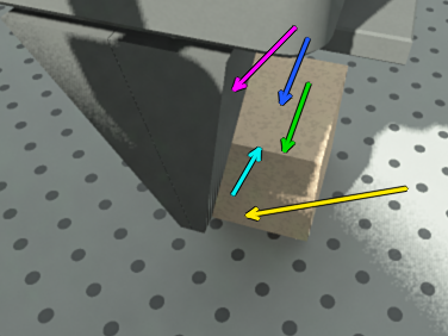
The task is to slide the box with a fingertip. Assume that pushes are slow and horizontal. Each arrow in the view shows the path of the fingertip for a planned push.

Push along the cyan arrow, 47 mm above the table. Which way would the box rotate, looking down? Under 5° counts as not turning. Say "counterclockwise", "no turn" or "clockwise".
no turn
